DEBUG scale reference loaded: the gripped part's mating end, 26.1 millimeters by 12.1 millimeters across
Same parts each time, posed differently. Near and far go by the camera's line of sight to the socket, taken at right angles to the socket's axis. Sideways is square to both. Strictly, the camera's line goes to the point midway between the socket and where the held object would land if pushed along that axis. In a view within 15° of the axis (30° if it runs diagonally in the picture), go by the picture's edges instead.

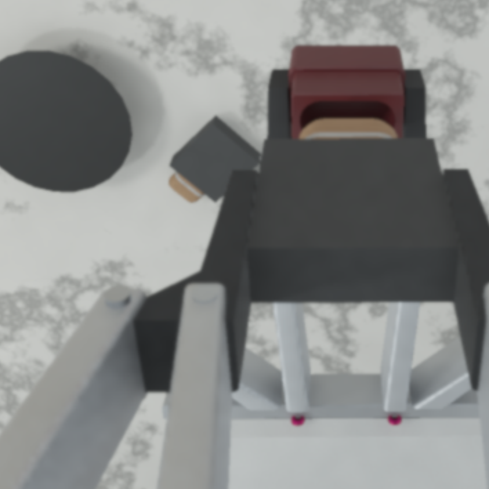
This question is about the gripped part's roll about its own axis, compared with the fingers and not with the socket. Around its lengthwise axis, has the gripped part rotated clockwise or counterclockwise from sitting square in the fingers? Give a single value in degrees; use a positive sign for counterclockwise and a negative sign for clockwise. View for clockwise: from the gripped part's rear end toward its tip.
0
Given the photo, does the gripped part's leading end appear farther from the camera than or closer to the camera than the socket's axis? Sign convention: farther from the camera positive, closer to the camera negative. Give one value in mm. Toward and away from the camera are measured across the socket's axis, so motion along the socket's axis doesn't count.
0.0
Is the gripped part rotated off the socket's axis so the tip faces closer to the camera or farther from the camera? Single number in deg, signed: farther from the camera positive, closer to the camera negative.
0
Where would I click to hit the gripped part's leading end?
(348,137)
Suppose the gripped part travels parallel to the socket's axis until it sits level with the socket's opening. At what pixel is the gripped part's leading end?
(347,121)
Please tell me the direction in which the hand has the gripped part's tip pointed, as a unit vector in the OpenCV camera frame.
[-0.01, -0.50, 0.87]
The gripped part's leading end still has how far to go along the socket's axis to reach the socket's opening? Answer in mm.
9.2 mm

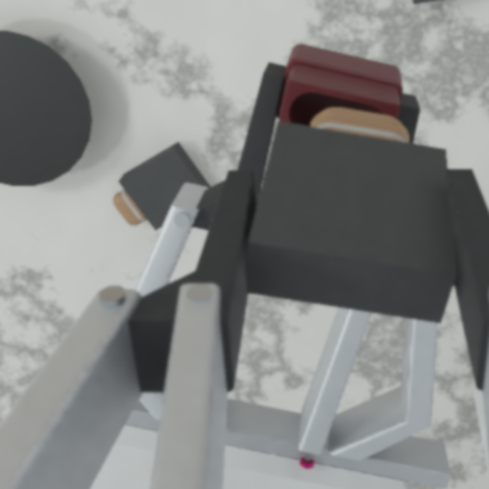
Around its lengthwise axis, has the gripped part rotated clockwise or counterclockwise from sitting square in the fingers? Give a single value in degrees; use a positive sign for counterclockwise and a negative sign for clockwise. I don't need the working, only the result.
-9
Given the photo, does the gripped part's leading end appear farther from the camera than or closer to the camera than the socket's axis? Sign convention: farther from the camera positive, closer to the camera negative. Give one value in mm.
+0.9
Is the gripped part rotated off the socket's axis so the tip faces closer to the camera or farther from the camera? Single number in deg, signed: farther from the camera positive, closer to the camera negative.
-12
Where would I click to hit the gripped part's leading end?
(360,128)
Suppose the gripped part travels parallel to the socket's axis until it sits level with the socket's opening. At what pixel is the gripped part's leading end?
(360,124)
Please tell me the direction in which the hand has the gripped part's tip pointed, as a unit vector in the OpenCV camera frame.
[0.06, -0.57, 0.82]
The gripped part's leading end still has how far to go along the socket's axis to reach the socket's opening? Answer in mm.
3.1 mm

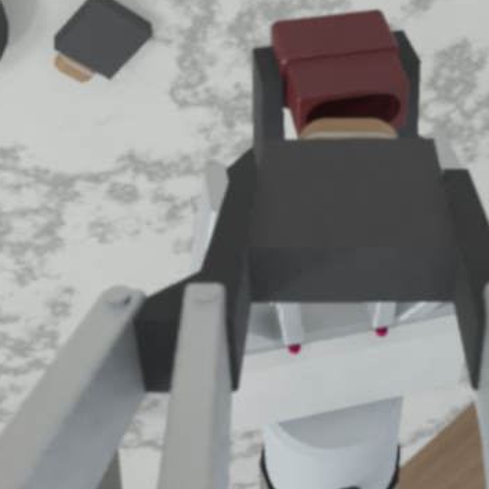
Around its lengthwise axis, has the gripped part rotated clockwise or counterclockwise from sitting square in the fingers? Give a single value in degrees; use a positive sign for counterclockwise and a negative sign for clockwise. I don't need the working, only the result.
0
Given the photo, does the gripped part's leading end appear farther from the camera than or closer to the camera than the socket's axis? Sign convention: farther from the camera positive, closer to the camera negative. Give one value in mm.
+1.1
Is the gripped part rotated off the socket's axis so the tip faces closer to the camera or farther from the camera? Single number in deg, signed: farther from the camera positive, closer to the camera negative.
+20
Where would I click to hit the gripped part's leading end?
(348,137)
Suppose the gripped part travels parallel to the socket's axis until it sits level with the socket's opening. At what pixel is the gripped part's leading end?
(342,120)
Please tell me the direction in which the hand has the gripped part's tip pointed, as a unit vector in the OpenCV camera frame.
[-0.01, -0.50, 0.87]
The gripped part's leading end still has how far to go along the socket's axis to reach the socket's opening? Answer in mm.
6.3 mm

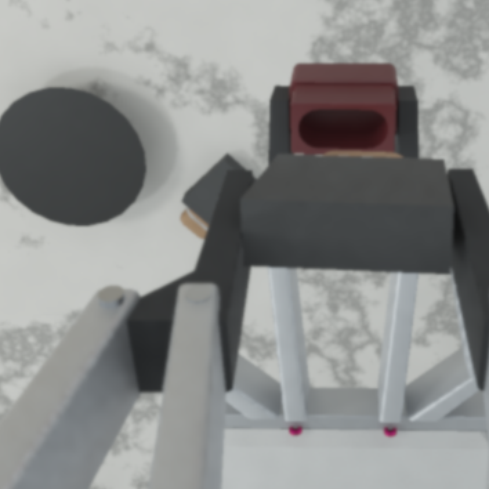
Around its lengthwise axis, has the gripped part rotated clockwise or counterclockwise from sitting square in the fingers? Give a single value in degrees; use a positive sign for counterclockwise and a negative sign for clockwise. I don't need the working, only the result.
-1
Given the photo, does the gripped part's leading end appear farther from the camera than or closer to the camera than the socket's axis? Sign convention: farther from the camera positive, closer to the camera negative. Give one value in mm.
+2.9
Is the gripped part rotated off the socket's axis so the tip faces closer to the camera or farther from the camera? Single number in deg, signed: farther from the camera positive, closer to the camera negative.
+14
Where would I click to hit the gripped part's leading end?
(363,171)
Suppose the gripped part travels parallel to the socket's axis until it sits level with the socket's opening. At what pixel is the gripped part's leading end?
(362,138)
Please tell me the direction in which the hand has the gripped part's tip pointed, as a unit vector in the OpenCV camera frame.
[0.09, -0.20, 0.98]
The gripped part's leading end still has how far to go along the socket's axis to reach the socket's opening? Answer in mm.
22.1 mm

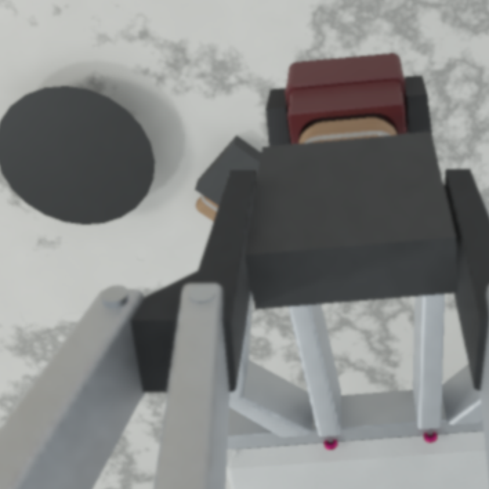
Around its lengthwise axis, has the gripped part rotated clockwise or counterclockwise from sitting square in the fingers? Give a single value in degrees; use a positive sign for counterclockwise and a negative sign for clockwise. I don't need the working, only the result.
+6
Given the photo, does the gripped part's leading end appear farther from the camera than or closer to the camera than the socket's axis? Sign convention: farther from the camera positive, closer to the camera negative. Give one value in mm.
+0.1
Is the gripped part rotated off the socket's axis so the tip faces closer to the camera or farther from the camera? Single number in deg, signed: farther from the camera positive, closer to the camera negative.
0
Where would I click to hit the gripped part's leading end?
(348,138)
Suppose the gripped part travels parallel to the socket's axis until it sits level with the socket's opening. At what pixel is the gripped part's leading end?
(348,136)
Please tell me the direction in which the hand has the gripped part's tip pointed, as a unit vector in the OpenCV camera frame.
[-0.01, -0.49, 0.87]
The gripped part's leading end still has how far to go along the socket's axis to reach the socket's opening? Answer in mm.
1.0 mm

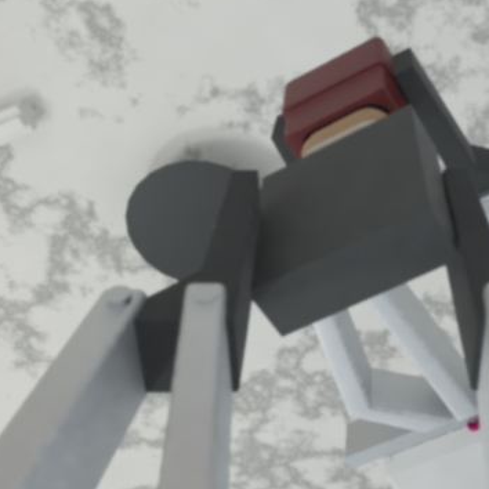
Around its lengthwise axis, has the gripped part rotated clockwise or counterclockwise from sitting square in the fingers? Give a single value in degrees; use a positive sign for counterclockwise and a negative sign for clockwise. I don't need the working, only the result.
+29
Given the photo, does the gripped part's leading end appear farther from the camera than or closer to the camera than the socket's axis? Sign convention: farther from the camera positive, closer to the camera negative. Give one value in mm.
-0.1
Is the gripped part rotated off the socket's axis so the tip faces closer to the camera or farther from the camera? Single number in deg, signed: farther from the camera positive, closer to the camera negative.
0
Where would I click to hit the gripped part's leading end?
(347,137)
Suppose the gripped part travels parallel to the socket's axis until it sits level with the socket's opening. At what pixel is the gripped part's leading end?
(347,136)
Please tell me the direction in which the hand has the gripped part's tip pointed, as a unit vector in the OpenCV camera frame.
[-0.01, -0.50, 0.87]
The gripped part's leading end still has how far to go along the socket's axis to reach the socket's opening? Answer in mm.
0.4 mm

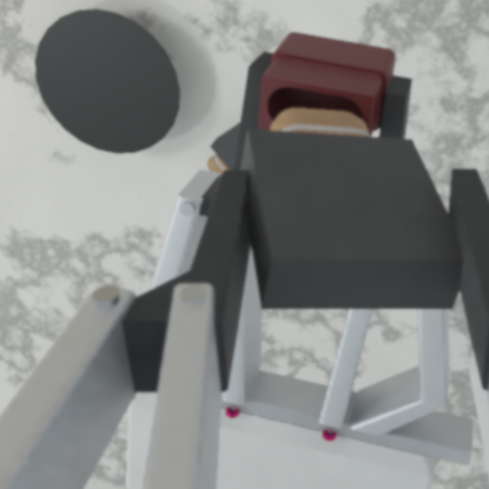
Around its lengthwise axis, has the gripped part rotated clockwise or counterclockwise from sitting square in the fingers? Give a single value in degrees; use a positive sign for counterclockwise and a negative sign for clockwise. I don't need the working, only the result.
-12
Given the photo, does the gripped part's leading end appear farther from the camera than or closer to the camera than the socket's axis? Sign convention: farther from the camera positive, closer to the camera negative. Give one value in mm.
+0.9
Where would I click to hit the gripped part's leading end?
(317,127)
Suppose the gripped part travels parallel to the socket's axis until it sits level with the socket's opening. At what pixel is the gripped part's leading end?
(320,119)
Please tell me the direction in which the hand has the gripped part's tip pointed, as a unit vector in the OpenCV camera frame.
[-0.20, -0.58, 0.79]
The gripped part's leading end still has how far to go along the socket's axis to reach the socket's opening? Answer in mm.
4.8 mm

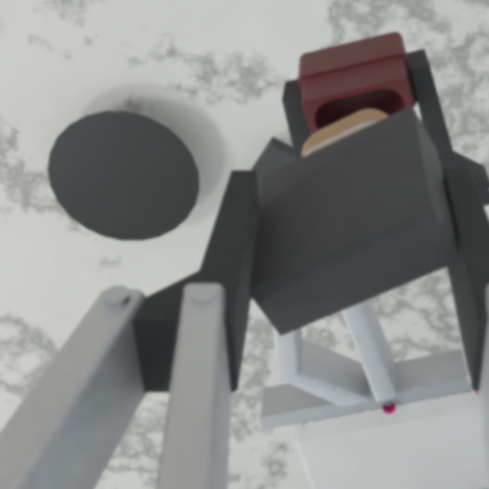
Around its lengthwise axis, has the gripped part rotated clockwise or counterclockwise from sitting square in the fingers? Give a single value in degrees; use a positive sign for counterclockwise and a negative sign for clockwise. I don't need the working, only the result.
+28
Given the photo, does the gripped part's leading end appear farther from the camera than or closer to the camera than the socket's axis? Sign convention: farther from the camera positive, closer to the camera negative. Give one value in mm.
-2.1
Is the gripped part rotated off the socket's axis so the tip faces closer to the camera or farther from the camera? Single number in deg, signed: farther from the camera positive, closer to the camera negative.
0
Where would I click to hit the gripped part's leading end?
(348,137)
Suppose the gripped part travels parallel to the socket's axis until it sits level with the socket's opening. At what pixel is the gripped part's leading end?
(346,108)
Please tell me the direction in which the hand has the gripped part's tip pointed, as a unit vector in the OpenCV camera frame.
[-0.01, -0.50, 0.87]
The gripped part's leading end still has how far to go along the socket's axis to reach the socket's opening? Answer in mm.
17.4 mm
